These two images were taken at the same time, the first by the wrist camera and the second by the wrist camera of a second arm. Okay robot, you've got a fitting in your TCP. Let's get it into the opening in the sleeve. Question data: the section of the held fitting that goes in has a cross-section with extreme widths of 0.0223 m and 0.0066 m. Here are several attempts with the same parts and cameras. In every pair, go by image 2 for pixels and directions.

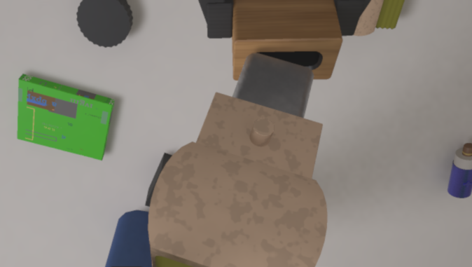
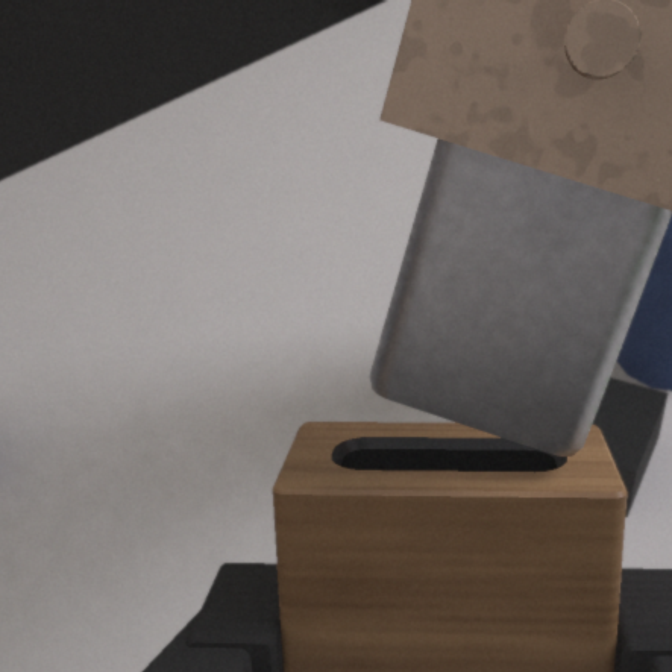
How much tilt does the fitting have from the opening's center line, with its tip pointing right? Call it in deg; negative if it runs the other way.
-16.5

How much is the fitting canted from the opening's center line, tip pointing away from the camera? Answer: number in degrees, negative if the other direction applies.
0.0

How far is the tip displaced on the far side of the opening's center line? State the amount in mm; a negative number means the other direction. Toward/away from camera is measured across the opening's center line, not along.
-2.7

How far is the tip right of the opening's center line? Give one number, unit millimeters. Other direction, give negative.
2.5

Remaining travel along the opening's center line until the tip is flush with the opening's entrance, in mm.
5.2 mm

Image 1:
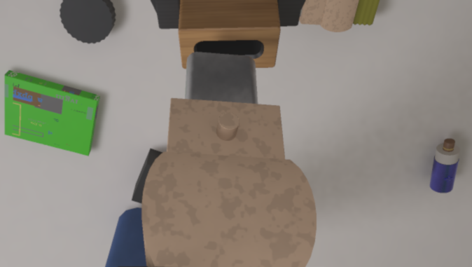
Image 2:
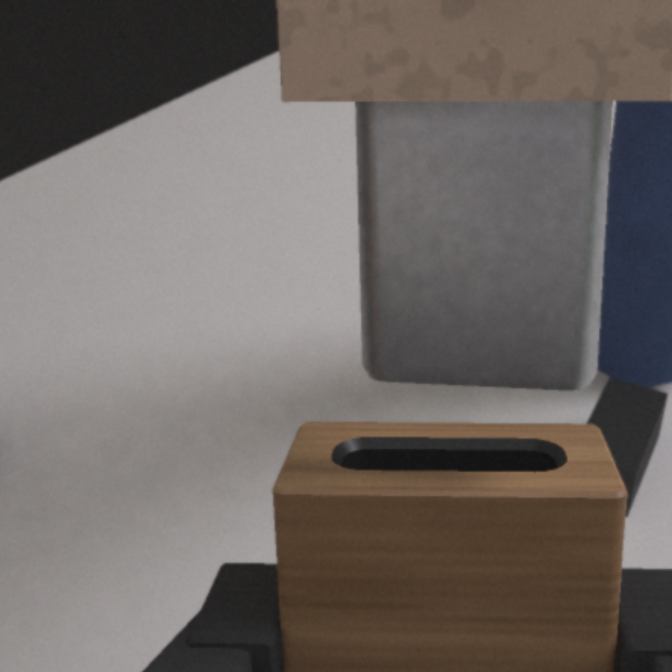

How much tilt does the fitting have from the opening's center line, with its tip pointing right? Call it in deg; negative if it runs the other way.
0.0

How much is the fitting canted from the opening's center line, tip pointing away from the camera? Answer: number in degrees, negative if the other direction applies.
0.0

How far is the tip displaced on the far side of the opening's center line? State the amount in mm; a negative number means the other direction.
-4.9

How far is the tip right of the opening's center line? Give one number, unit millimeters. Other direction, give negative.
2.9

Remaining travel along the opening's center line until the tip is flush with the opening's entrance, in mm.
10.3 mm

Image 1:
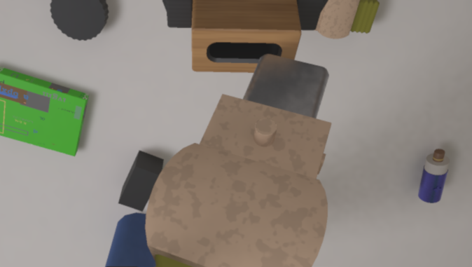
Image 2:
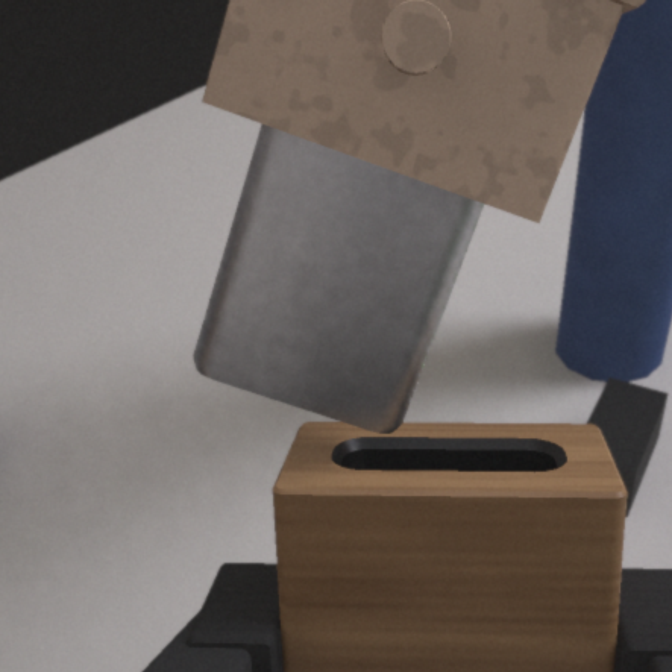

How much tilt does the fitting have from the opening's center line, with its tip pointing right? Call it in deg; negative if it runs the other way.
-20.0

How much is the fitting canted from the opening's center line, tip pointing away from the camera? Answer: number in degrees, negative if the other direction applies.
-0.3

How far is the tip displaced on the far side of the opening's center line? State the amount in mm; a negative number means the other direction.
0.9

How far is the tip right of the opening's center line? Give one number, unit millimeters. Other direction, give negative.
-15.6

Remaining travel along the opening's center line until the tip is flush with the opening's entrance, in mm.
6.5 mm

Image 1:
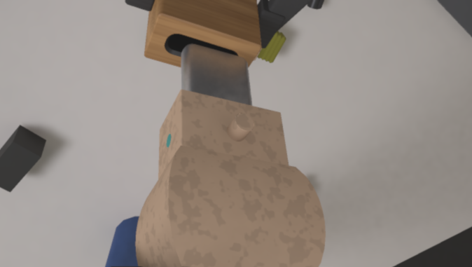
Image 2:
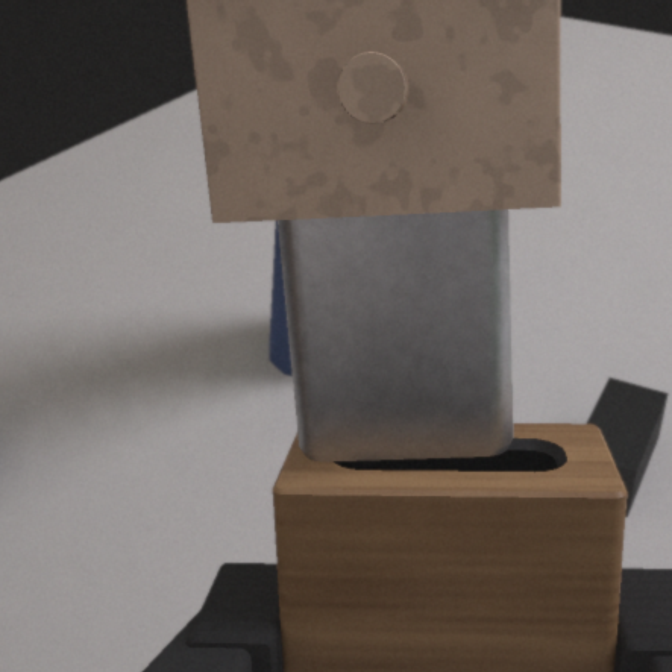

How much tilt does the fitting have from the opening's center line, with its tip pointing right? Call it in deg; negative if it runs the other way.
2.6

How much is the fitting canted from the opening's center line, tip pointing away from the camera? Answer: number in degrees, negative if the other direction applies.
-1.1

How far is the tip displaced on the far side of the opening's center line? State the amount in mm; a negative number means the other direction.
0.1

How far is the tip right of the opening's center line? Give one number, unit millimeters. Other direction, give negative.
-4.4

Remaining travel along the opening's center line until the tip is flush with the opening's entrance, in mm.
0.7 mm

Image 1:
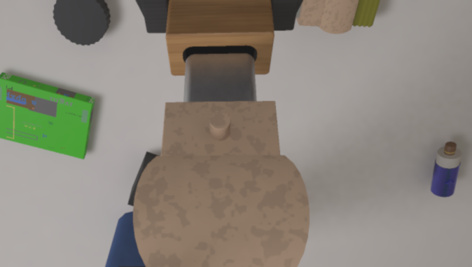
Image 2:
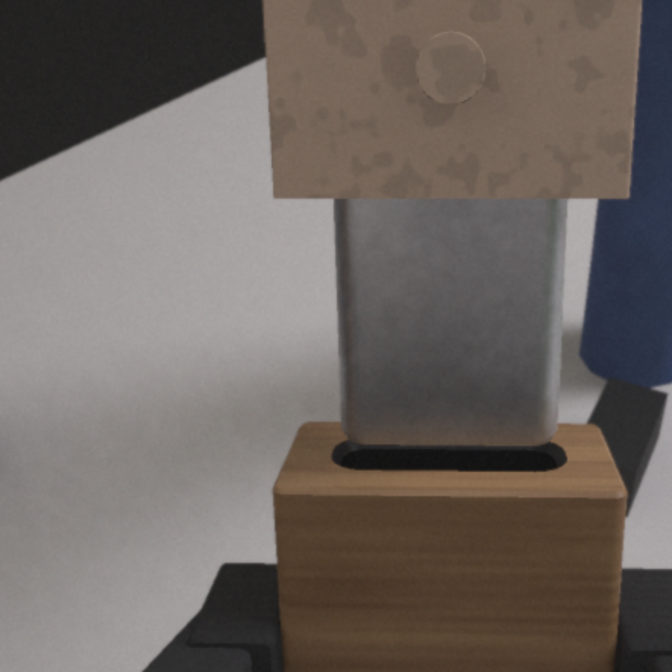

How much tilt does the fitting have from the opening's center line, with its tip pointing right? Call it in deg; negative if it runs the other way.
0.0

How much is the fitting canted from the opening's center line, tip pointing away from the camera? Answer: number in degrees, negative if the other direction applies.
0.0

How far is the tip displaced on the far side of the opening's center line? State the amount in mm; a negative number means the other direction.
0.0

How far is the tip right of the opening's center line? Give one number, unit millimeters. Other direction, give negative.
0.0

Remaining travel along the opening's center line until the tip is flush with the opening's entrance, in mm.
2.3 mm
